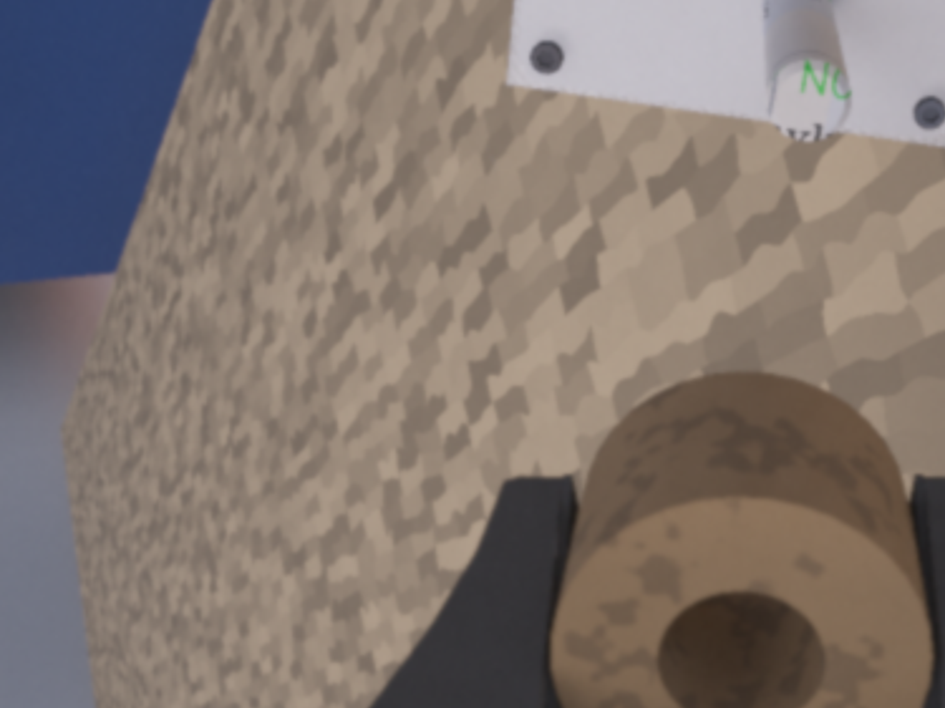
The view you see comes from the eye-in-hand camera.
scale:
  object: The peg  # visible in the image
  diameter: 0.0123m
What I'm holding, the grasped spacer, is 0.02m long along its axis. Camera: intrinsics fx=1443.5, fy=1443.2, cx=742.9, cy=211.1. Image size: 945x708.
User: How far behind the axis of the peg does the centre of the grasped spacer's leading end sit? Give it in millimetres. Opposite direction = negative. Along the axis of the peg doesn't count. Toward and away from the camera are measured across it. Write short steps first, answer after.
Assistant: Leading end at (744, 514), peg at (809, 103)
Gap along the axis ≈ 87.7 mm
Pushed straight on, it lands at (743, 161)
Its miss has a component of 53.6 px away from the viewer
Scale that way ≈ 6.59 px/mm
Offset = 53.6 / 6.59 = 8.1 mm
=> 8.1
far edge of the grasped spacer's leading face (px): (755, 648)
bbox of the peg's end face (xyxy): [774, 70, 844, 136]
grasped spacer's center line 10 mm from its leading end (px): (743, 582)
